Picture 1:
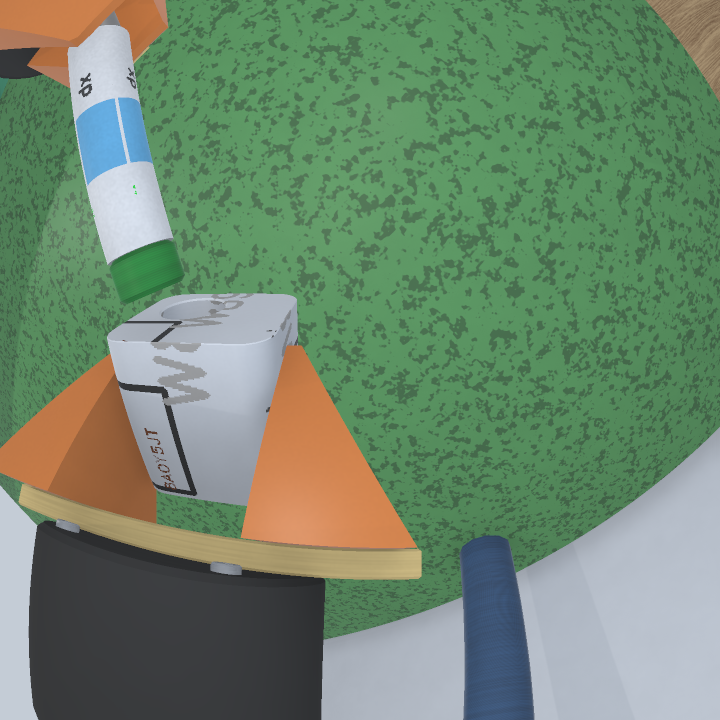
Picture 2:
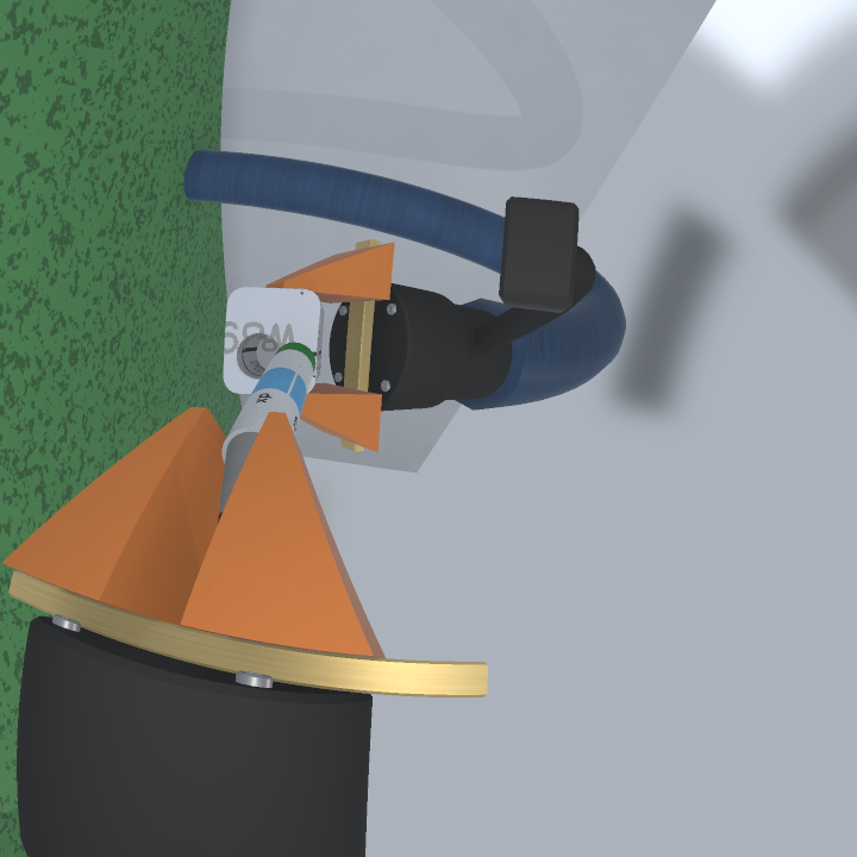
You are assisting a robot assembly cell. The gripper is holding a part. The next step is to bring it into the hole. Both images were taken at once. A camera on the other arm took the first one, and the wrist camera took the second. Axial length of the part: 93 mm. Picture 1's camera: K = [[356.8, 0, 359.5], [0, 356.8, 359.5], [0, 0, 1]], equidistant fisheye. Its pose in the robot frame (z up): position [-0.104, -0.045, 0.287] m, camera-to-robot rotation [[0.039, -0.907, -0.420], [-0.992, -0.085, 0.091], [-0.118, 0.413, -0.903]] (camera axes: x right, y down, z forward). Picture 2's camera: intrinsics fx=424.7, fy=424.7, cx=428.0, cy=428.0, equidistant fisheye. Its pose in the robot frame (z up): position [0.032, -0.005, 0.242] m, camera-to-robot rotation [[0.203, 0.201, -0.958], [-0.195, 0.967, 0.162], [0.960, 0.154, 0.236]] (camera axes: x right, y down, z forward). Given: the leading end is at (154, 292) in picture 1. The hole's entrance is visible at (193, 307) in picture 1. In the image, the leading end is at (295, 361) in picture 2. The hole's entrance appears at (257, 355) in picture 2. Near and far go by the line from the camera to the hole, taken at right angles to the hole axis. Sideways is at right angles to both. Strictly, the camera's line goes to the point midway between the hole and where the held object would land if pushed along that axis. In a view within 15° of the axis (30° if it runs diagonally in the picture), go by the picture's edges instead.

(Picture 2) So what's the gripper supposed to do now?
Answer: Swing the part's back end 4° right and 16° up in the image, pivoting on its leading end. Move the part 15.1 mm left and 2.6 mm up in the image. Then slide it straight in.
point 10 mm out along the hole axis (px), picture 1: (189, 269)
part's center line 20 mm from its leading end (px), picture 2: (285, 383)
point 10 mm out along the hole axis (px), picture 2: (252, 356)
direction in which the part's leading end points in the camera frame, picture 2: [-0.13, -0.47, 0.87]
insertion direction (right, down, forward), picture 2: [-0.21, -0.20, 0.96]
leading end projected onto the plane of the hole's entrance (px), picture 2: (297, 360)
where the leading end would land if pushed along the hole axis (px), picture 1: (159, 329)

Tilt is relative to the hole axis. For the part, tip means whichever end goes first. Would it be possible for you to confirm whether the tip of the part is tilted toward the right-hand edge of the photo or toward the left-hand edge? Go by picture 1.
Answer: It is tilted toward the right-hand edge.

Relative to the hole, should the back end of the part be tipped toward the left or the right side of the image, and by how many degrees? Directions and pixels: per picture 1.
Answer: Toward the right side, 13 degrees
